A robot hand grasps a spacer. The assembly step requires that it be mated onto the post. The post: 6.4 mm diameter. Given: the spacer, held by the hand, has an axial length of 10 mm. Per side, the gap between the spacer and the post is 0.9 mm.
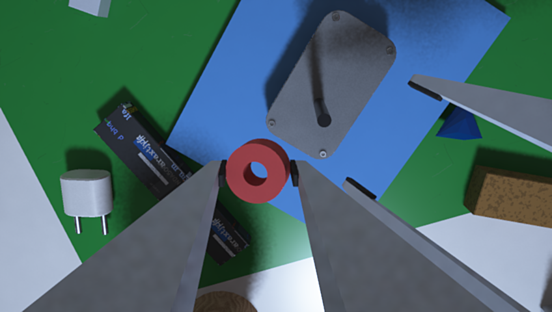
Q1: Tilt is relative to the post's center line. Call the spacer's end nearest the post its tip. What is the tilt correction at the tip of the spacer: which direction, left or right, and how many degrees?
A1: Left, 8°
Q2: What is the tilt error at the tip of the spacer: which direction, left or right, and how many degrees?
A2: Right, 8°
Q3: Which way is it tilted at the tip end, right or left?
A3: right
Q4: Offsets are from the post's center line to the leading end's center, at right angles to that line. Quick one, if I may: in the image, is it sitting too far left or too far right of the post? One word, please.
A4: left
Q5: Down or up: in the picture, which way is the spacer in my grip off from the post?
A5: down
